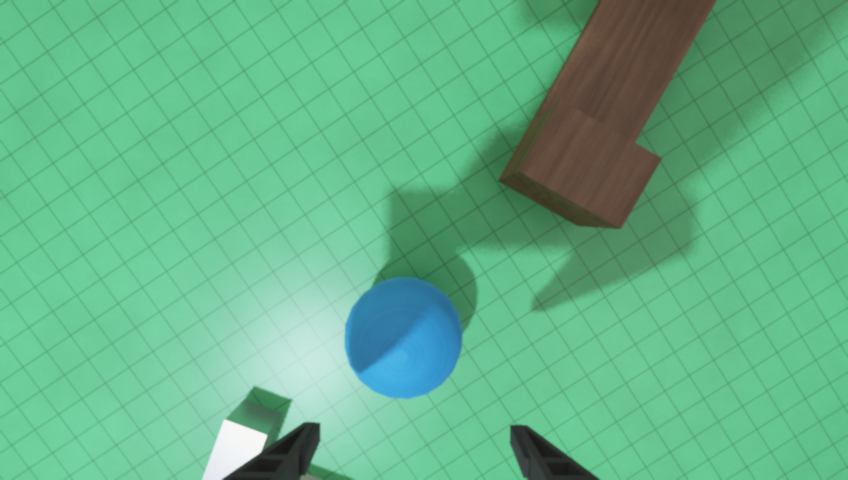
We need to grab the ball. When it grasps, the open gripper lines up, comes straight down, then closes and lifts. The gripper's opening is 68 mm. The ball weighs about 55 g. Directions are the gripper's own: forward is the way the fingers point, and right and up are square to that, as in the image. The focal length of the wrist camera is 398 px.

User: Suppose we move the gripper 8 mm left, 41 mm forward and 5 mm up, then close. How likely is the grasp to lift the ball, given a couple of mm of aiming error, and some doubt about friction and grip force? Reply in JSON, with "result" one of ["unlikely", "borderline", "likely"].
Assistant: {"result": "unlikely"}

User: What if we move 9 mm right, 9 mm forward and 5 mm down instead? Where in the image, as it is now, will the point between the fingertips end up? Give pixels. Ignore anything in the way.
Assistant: (440, 432)

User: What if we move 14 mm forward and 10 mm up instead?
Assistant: (416, 389)
